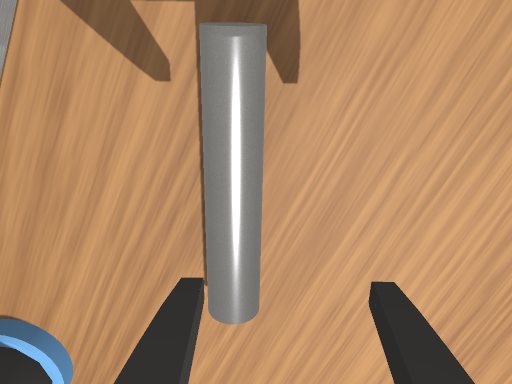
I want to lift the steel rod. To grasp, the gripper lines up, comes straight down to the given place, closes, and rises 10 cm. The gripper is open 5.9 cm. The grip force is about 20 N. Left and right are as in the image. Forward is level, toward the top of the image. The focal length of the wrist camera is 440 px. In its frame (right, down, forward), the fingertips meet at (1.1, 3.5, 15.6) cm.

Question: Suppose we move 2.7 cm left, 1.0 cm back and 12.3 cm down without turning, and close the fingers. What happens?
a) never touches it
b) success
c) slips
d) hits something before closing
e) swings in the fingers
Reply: b

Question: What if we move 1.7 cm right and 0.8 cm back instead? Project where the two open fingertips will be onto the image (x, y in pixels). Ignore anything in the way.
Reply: (250, 305) and (414, 309)

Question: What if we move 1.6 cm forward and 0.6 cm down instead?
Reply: (204, 240) and (370, 243)

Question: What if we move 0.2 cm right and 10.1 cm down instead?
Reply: (230, 180) and (335, 182)

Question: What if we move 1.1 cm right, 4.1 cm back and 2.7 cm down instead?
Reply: (240, 327) and (372, 330)

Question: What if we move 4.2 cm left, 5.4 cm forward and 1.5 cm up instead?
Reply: (36, 159) and (249, 163)

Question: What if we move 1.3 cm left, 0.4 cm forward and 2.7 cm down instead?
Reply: (179, 239) and (323, 242)

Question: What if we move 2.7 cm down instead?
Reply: (212, 248) and (355, 251)

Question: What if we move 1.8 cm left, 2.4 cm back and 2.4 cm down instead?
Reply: (170, 300) and (308, 304)
